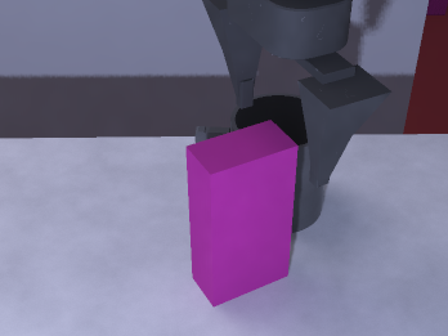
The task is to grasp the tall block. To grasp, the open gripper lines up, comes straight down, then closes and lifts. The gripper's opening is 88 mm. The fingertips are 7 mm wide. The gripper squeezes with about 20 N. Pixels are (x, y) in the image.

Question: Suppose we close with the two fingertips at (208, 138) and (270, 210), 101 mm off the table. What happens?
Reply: It's held firmly, and lifts cleanly.
